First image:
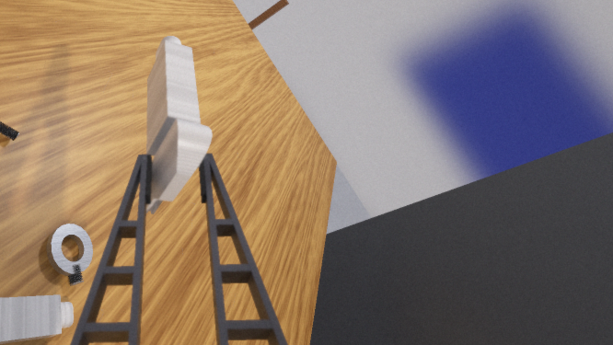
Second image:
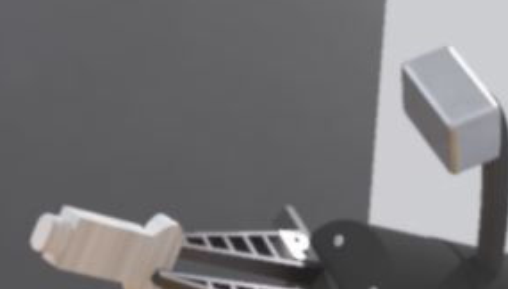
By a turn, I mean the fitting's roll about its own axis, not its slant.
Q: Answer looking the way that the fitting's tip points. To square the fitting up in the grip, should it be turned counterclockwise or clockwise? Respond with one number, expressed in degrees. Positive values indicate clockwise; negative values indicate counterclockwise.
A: -22
